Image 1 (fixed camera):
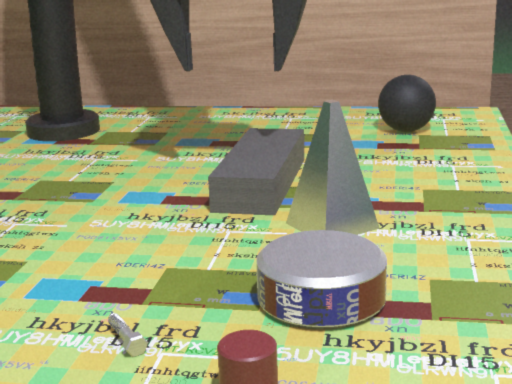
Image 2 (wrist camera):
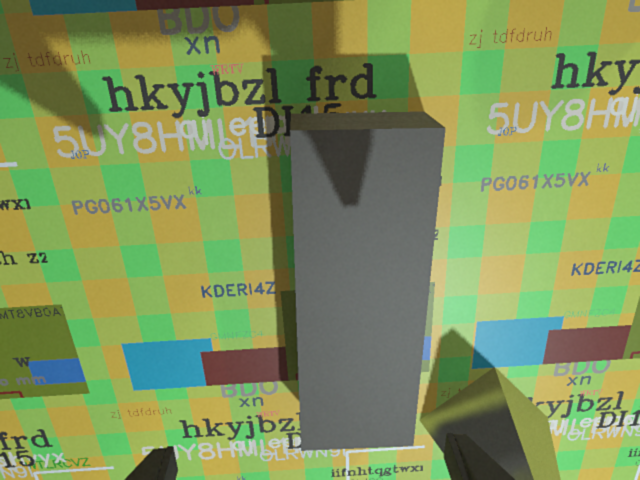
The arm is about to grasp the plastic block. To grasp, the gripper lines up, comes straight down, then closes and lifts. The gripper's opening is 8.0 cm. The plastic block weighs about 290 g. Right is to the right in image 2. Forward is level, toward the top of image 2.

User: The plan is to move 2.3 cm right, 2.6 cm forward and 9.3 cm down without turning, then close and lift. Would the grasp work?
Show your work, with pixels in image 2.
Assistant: Open fingertips: (268, 242) and (444, 236)
Their height above the table: 1.6 cm
Way in: clear.
The fingers overlap it by 1.7 cm from their tips.
Width at the pads: 5.7 cm
Once gripped, the pads press on it head-on.
Weight: about 290 g
Center of mass: (357, 294), 2.9 cm horizontally from the middle of where it's gripped
The pads can hold that.
Answer: Yes.

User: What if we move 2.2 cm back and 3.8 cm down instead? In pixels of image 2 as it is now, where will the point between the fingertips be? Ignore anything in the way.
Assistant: (309, 412)

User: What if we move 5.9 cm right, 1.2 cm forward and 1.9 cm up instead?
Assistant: (544, 470)
